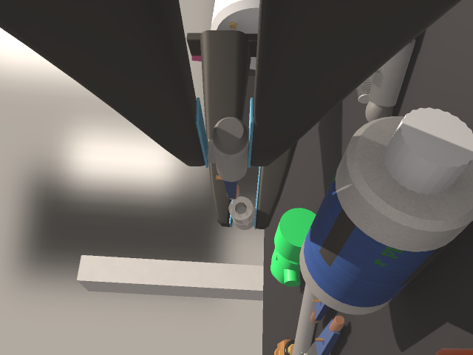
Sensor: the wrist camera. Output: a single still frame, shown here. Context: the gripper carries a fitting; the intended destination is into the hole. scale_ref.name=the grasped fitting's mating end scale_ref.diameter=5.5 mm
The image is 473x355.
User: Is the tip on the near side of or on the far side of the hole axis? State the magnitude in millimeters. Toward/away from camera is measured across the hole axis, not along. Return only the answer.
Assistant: near side, 1 mm
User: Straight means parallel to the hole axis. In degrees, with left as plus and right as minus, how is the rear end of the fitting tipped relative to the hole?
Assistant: -4°
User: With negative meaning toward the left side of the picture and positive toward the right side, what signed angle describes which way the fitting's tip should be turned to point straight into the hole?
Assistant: +4°
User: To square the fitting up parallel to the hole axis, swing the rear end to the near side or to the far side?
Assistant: far side
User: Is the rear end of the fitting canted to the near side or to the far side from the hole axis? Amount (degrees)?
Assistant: near side, 5°
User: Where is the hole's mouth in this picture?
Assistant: [240, 208]
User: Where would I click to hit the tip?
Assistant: [233, 194]
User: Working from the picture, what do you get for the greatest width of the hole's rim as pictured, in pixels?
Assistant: 12 px
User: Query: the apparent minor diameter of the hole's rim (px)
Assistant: 12 px
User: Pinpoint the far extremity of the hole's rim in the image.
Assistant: [238, 202]
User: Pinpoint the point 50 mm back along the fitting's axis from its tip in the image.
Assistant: [231, 160]
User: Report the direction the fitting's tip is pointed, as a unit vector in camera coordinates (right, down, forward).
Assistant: [0.00, 0.27, 0.96]
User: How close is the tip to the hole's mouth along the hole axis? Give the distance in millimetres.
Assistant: 27 mm
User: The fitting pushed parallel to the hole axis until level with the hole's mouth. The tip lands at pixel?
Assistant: [239, 210]
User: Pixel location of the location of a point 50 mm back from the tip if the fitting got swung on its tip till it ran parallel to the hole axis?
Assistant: [216, 152]
